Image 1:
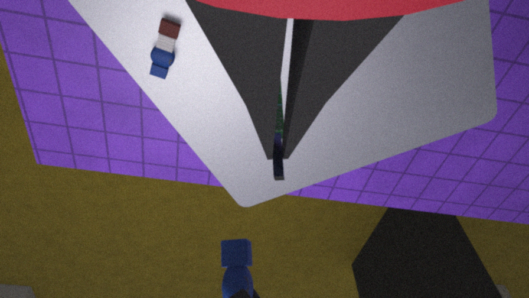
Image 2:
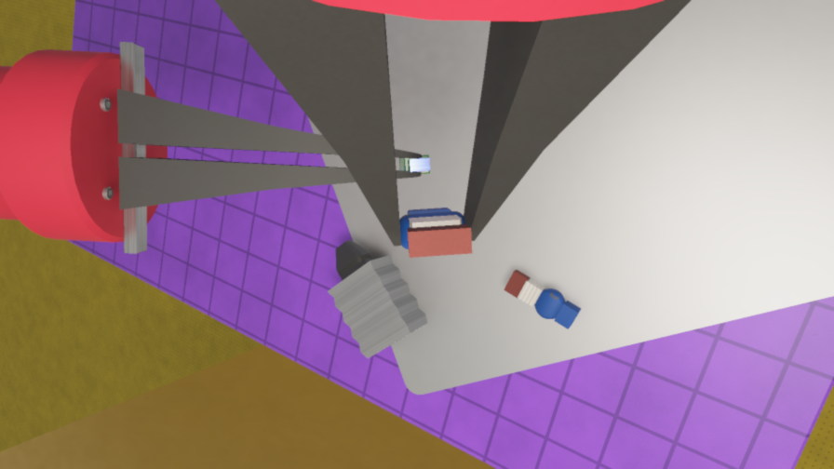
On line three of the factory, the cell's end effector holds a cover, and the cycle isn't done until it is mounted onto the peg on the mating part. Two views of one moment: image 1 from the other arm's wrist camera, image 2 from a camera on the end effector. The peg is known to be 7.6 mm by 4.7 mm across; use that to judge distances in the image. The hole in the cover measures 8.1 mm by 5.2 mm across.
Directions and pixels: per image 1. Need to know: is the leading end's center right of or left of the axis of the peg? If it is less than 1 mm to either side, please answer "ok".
Left

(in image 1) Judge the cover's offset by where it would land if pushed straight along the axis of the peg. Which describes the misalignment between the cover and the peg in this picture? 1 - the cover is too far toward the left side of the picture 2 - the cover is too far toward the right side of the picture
1

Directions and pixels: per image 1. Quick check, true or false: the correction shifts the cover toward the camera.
True

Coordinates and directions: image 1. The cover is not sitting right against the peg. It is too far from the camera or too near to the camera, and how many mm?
Too far from the camera, by 2.5 mm.
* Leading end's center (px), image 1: x=236, y=240
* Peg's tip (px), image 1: x=279, y=178
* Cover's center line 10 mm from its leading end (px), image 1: x=237, y=264
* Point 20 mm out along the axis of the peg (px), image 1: x=282, y=222
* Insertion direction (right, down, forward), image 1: [-0.05, -0.94, 0.34]
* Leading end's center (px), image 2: x=428, y=224
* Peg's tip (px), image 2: x=419, y=164
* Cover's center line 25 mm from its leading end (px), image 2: x=433, y=232
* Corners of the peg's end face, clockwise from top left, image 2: x=409, y=159, x=429, y=158, x=430, y=170, x=410, y=171
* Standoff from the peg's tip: 26.9 mm
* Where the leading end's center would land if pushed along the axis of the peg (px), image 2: x=423, y=217
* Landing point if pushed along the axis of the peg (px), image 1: x=235, y=181
